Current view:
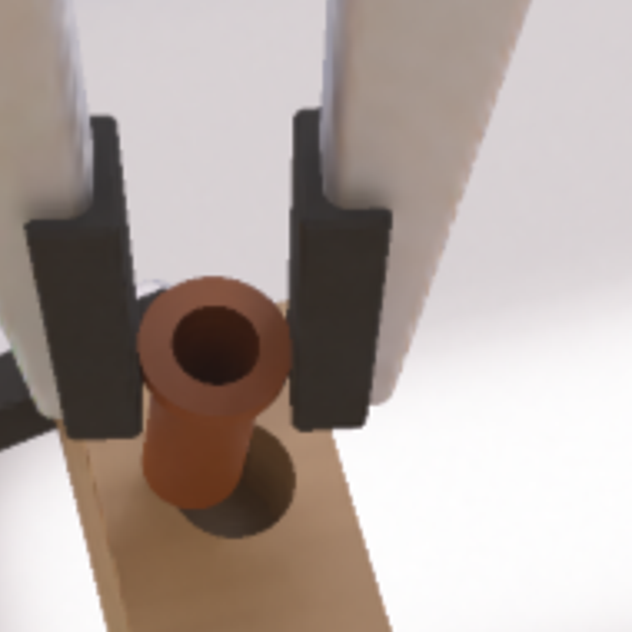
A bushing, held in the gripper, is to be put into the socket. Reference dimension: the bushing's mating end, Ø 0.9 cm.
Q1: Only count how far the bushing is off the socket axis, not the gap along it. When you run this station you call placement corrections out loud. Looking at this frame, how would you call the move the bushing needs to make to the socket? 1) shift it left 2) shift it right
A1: 2
